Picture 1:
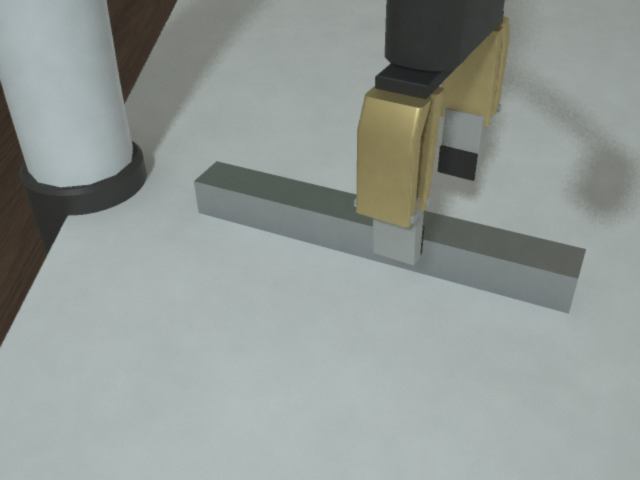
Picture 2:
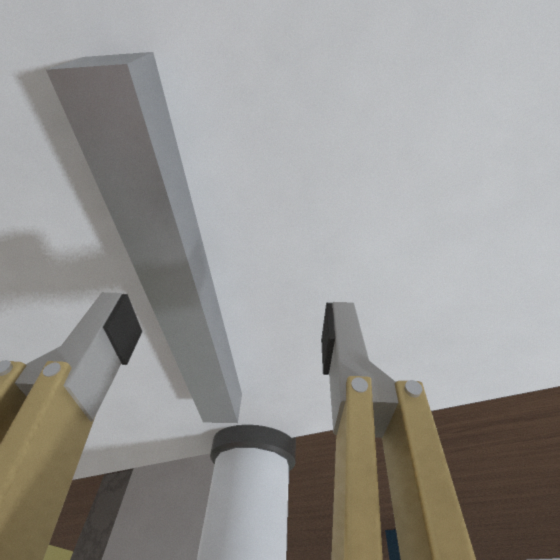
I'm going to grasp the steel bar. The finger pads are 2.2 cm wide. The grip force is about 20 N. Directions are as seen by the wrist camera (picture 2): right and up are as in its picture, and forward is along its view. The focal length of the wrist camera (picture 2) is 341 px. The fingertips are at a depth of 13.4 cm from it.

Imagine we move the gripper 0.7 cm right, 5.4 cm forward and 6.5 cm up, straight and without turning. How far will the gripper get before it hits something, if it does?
About 4.5 cm

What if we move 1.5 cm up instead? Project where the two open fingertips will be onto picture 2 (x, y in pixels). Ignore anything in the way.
(136, 275) and (323, 282)

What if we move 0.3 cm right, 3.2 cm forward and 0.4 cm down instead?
(170, 314) and (321, 320)

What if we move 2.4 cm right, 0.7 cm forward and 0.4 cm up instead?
(201, 301) and (380, 309)

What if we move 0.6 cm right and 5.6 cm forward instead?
(189, 303) and (321, 309)
